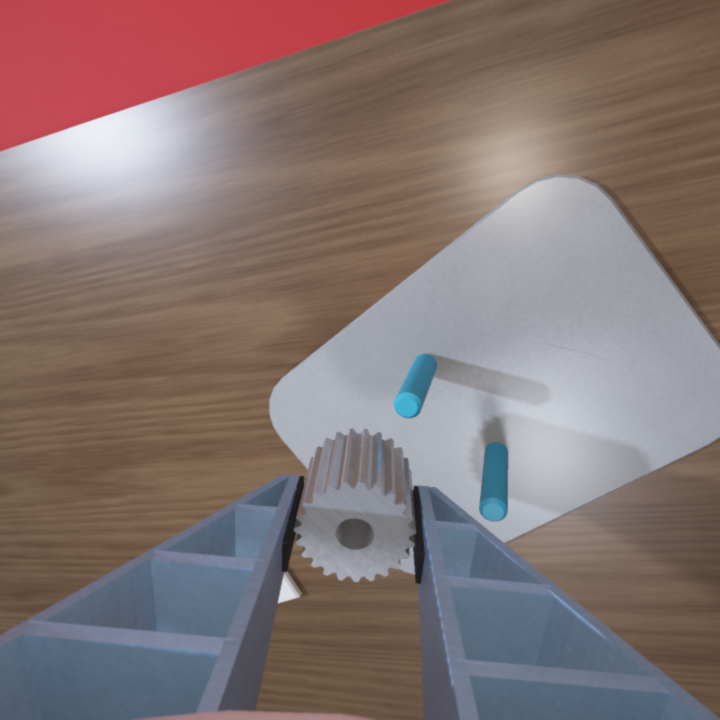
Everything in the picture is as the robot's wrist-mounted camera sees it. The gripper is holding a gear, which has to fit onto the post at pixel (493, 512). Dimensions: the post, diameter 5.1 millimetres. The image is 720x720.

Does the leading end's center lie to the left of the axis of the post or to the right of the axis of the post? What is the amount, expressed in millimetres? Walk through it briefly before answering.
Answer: Leading end at (359, 473), post at (493, 512)
Gap along the axis ≈ 2.2 mm
Pushed straight on, it lands at (362, 467)
Its miss has a component of 137.5 px to the left
Scale that way ≈ 5.43 px/mm
Offset = 137.5 / 5.43 = 25.3 mm
Answer: 25.3 mm left
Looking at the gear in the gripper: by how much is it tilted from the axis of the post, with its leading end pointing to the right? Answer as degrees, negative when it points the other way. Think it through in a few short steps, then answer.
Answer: Leading end at (359, 473)
10 mm back along its center line: (357, 506)
If it were straight, that would be at (344, 504)
The difference has a component of 12.7 px to the right
At about 5.85 px/mm, that's 12.7 / 5.85 = 2.2 mm
Its back end leans asin(2.2 / 10) = 13° that way, so its leading end points to the left
Answer: -13
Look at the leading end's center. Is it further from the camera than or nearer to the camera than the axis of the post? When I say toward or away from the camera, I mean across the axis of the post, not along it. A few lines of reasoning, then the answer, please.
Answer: Leading end at (359, 473), post at (493, 512)
Gap along the axis ≈ 2.2 mm
Pushed straight on, it lands at (362, 467)
Its miss has a component of 4.5 px nearer to the camera
Scale that way ≈ 4.51 px/mm
Offset = 4.5 / 4.51 = 1.0 mm
Answer: Nearer
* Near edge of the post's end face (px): (495, 503)
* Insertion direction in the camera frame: [0.26, -0.33, 0.91]
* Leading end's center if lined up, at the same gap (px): (492, 519)
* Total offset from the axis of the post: 25.3 mm
